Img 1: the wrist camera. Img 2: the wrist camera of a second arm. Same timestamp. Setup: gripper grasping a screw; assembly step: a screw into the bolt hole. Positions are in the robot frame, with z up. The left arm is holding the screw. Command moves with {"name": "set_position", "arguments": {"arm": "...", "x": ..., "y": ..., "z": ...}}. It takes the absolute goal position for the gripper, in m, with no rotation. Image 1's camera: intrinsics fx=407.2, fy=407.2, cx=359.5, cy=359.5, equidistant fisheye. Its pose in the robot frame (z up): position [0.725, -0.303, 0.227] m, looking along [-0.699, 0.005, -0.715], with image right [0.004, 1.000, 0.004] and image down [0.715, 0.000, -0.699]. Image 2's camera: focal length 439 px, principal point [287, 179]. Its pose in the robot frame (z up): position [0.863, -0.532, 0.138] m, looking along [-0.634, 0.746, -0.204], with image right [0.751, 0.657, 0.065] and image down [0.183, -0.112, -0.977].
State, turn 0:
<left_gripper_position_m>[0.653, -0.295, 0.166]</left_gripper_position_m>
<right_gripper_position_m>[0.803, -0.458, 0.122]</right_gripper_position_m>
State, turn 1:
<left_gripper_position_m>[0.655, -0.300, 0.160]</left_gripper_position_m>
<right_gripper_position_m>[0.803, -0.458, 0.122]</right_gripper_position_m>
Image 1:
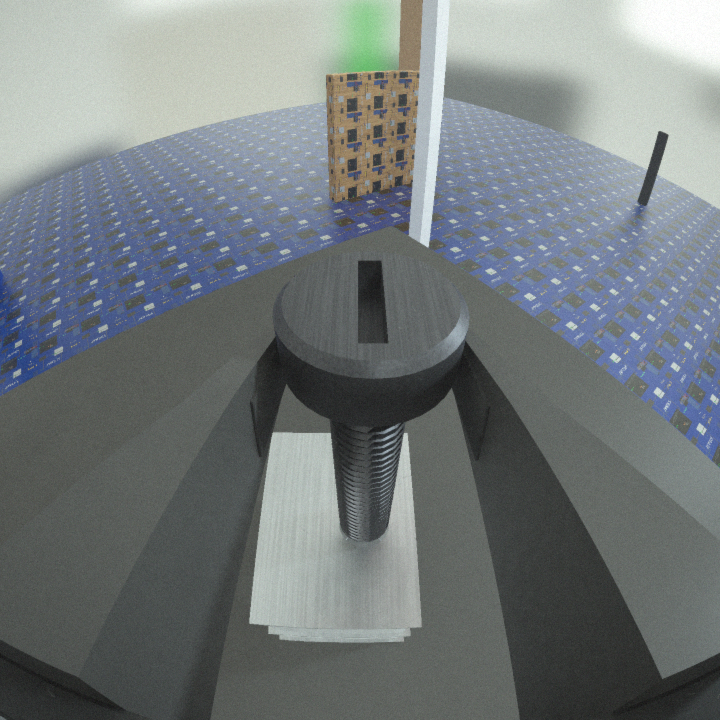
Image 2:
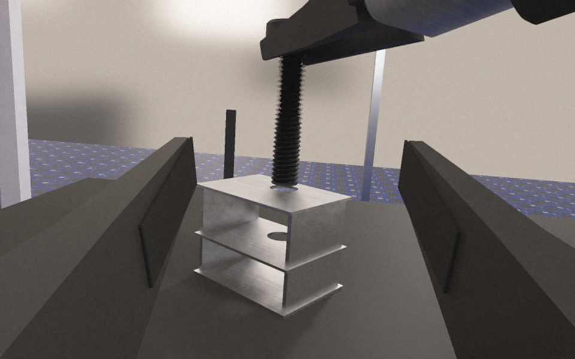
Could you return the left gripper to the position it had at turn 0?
{"name": "set_position", "arguments": {"arm": "left", "x": 0.653, "y": -0.295, "z": 0.166}}
